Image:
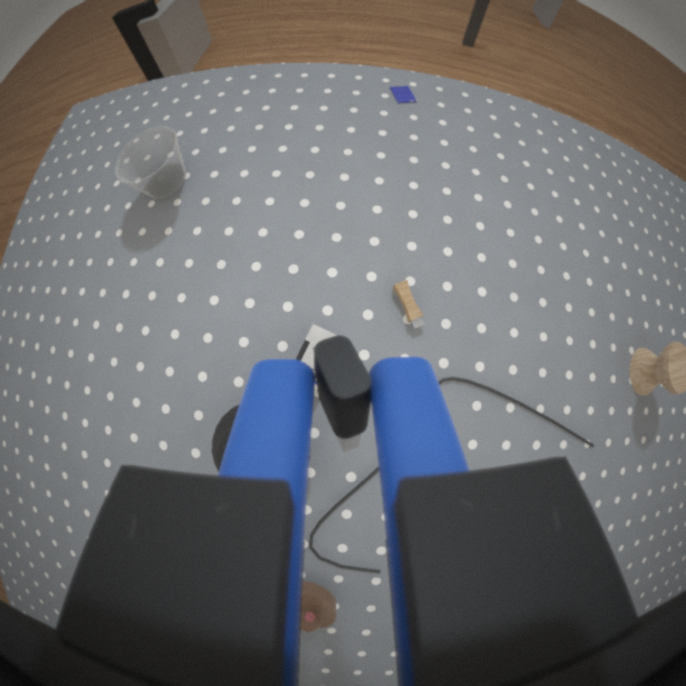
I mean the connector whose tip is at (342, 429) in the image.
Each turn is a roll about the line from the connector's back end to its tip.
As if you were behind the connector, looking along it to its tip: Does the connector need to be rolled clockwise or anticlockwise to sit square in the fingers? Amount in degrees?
22 degrees clockwise
